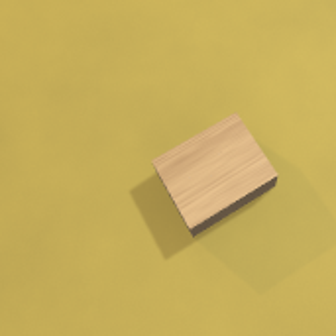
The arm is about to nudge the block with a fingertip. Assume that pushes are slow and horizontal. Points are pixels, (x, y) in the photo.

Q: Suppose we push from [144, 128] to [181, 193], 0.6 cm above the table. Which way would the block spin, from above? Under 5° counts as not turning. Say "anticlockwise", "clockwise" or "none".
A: anticlockwise
